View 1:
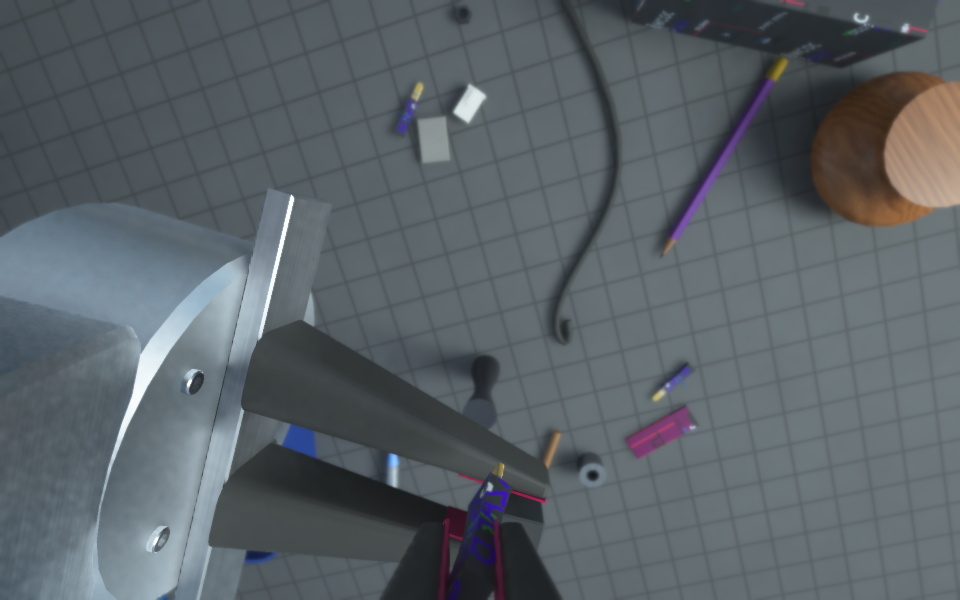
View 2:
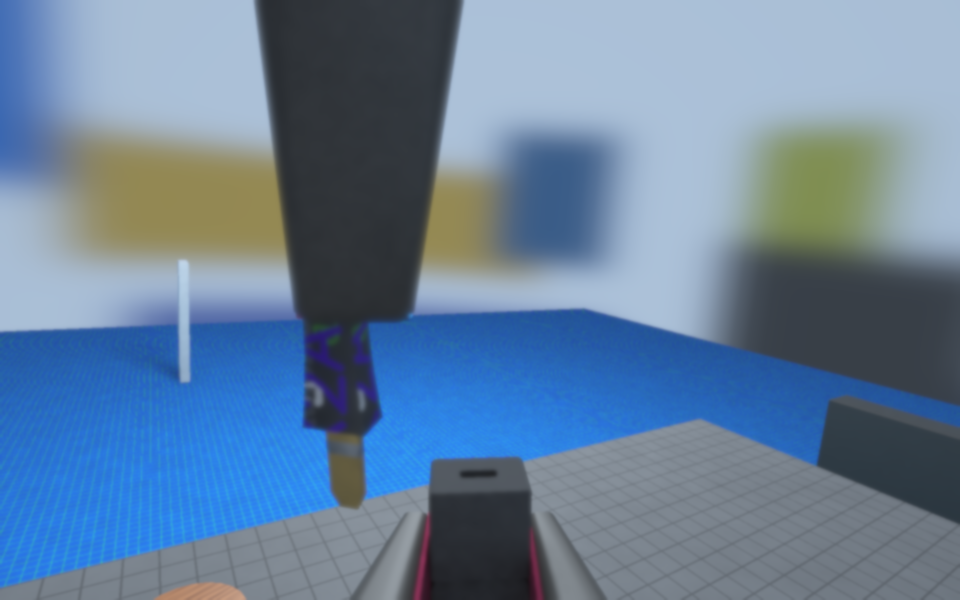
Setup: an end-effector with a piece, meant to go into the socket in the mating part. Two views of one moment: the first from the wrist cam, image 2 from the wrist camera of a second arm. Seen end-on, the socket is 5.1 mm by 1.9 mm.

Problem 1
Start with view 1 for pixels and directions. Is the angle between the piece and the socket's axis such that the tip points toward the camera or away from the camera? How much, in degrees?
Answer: 1° away

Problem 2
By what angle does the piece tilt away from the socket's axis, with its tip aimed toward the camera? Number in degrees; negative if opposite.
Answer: -1

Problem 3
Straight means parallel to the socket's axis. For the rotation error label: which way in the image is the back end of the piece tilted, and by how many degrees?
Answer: Left, 5°

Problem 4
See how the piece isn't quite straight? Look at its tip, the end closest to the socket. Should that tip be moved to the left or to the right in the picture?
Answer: Left

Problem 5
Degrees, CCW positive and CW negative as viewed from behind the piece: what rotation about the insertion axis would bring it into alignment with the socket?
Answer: 18°

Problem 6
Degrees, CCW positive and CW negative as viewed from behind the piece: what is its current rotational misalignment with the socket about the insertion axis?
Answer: -18°

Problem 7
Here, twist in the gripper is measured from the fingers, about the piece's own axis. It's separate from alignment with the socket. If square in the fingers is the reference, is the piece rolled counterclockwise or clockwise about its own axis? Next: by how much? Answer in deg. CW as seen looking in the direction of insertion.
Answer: 31° clockwise

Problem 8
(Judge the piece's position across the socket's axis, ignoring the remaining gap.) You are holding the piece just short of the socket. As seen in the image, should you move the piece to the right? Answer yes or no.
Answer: Yes

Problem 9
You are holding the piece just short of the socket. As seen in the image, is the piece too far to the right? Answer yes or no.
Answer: No

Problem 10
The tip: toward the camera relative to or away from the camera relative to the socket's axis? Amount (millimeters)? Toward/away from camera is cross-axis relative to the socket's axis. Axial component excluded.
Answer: 17 mm toward

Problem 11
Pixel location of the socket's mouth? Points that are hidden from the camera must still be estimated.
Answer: [513, 548]

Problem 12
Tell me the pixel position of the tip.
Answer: [497, 468]

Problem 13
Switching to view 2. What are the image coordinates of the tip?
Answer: [349, 506]

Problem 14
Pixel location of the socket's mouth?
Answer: [478, 473]

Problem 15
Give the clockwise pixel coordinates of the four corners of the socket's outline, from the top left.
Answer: [459, 470], [496, 469], [497, 476], [460, 477]

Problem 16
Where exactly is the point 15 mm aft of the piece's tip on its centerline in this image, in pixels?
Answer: [341, 394]

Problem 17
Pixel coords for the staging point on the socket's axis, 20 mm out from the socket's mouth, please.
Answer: [478, 333]

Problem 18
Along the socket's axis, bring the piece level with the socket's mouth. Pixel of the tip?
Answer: [349, 507]

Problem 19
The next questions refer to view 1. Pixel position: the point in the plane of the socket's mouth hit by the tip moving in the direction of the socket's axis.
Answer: [497, 467]
